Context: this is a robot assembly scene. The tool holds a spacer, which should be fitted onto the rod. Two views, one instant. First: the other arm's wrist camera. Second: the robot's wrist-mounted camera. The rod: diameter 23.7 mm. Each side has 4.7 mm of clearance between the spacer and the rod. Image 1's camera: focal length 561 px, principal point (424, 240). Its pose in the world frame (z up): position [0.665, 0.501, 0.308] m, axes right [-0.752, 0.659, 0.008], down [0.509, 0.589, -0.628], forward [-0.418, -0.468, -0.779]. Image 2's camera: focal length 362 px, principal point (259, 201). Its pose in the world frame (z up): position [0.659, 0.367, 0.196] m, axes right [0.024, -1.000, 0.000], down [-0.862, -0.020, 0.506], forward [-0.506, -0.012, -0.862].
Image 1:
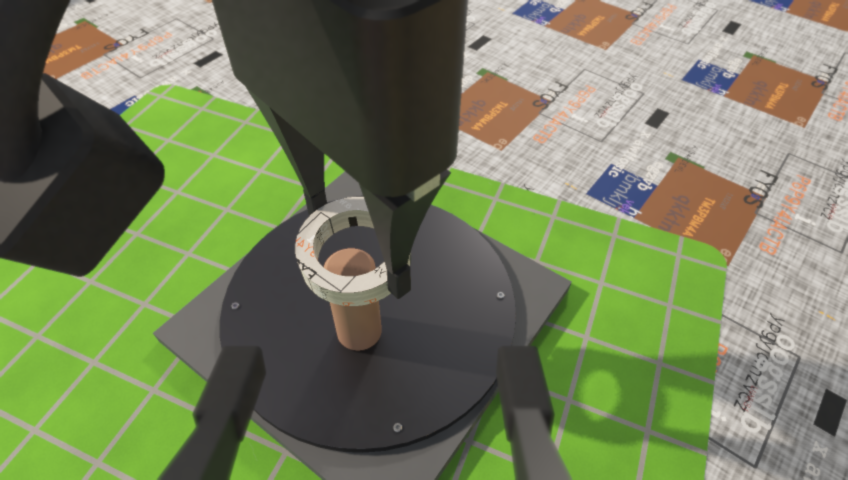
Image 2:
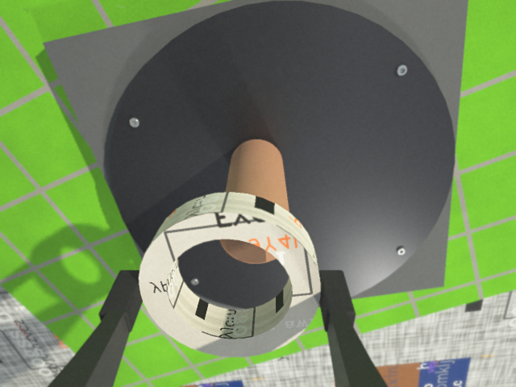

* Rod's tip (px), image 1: (349, 266)
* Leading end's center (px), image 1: (356, 257)
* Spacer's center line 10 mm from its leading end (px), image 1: (353, 244)
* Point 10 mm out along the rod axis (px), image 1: (346, 252)
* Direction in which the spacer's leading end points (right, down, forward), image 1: [0.02, 0.56, 0.83]
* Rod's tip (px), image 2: (255, 239)
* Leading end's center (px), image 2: (234, 266)
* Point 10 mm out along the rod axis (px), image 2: (254, 259)
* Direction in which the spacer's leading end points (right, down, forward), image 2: [0.04, -0.44, 0.90]
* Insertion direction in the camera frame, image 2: [0.00, -0.51, 0.86]
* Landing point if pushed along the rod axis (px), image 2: (236, 241)
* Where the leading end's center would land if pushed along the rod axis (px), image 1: (358, 273)
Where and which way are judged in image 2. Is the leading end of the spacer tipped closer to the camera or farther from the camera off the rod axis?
Farther
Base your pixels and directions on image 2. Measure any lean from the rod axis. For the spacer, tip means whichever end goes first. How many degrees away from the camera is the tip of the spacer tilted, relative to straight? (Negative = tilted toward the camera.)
4°
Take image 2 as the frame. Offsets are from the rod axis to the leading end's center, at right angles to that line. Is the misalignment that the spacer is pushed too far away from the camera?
Yes
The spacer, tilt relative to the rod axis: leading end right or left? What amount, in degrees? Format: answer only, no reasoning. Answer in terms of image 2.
3° right
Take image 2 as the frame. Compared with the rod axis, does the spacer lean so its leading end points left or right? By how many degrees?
3° right
